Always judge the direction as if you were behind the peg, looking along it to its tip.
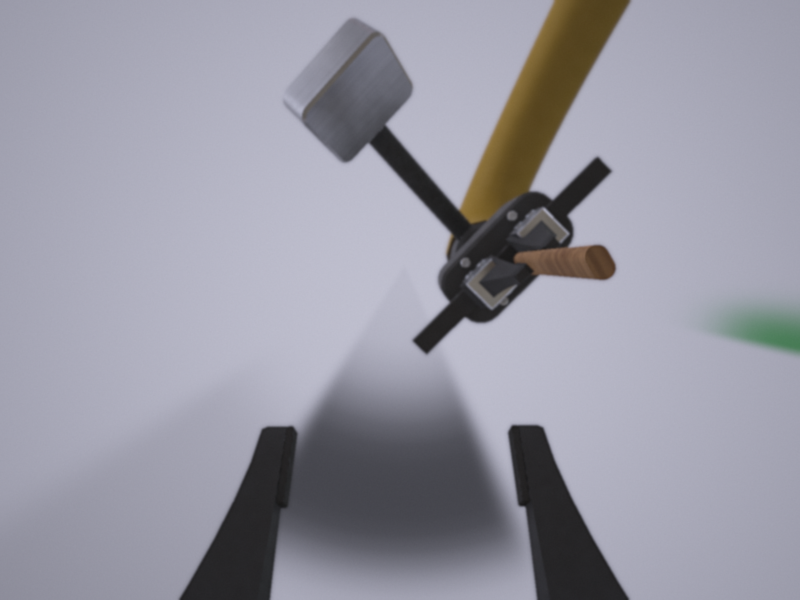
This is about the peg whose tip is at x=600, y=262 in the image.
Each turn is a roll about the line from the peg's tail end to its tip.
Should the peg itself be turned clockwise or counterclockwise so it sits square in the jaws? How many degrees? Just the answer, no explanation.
Clockwise, 14 degrees
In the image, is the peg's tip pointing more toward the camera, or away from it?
Toward
